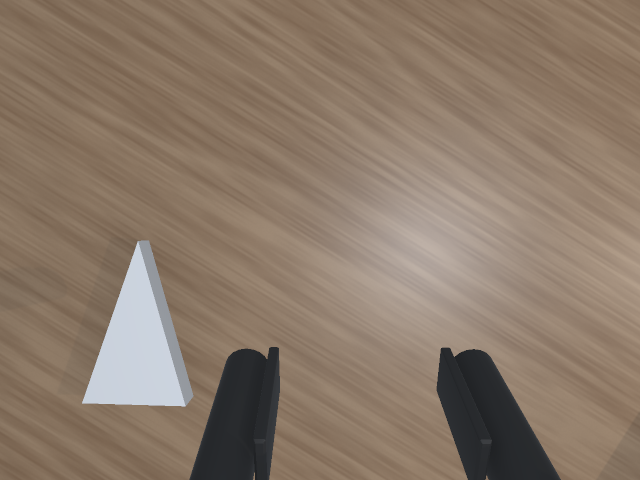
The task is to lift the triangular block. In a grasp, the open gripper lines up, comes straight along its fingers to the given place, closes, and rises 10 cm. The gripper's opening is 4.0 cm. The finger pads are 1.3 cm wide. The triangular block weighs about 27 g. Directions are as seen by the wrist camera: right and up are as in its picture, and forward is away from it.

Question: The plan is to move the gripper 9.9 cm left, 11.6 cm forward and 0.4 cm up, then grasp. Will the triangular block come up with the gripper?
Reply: Yes.

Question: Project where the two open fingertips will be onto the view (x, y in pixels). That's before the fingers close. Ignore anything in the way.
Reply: (100, 297) and (180, 297)

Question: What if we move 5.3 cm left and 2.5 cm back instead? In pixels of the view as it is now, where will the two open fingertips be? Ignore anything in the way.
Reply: (5, 401) and (204, 401)
